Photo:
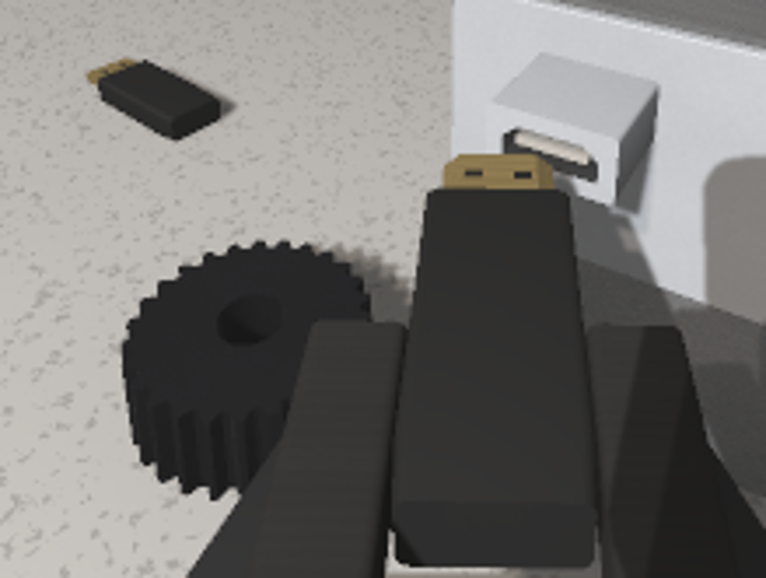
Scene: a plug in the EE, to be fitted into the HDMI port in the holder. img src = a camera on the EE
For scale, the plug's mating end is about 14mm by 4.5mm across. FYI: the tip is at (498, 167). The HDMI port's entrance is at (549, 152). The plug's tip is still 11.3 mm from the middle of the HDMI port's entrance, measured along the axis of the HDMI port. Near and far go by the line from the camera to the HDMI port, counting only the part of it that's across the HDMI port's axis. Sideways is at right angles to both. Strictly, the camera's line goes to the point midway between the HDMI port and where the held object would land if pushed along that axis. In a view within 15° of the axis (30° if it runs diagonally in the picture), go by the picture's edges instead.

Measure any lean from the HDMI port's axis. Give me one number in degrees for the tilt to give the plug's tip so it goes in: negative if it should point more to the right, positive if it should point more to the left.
-24°

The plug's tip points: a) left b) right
a

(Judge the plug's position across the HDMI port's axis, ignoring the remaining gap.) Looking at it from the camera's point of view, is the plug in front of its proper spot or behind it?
front

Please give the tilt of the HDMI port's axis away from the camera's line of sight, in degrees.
39

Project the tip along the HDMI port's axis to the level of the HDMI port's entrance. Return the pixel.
(534, 127)

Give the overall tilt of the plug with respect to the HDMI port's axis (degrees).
27
